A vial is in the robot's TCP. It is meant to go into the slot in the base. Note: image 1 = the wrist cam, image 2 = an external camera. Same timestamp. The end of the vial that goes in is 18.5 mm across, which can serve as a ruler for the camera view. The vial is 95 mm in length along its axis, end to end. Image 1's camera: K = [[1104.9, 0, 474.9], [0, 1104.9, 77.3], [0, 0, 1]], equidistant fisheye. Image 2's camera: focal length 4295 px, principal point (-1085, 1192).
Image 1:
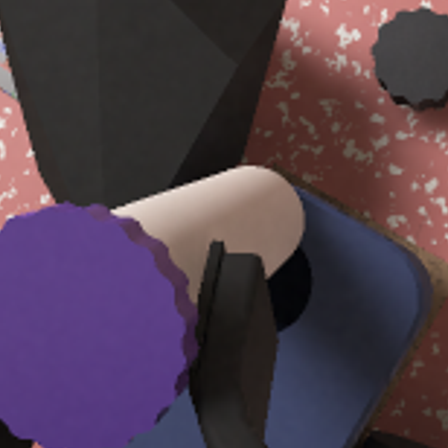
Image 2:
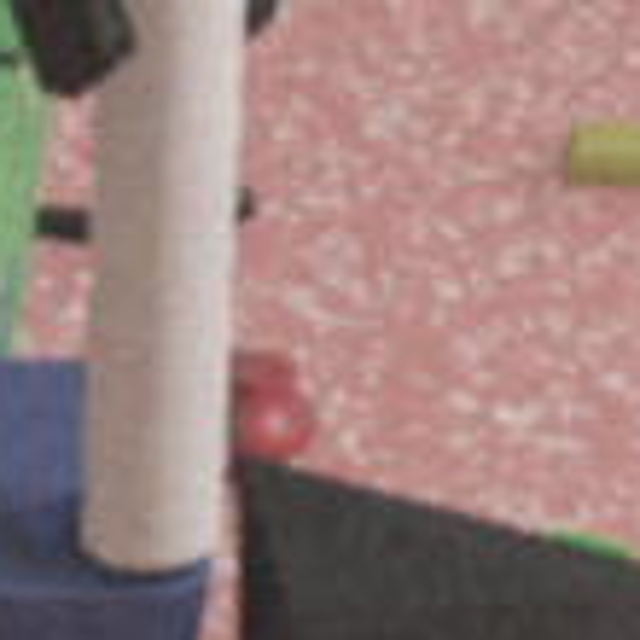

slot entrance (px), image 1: (256, 280)
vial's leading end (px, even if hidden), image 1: (252, 218)
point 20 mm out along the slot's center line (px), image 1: (232, 281)
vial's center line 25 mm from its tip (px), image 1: (222, 237)
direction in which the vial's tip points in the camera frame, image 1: [-0.02, 0.01, 1.00]
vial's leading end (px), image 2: (150, 545)
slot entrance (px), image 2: (97, 526)
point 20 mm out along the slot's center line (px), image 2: (118, 400)
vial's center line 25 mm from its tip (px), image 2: (156, 376)
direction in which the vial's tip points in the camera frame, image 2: [0.11, 0.85, 0.51]
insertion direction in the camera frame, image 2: [0.03, 0.78, 0.62]
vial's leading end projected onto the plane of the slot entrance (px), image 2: (147, 559)
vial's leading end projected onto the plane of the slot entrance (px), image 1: (255, 219)
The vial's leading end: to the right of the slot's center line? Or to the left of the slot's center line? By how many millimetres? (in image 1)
0.4 mm left
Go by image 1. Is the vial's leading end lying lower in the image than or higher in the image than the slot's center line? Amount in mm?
10.8 mm higher
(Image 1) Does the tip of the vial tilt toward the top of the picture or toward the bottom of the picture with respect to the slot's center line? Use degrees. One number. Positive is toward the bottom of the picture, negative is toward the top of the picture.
-9
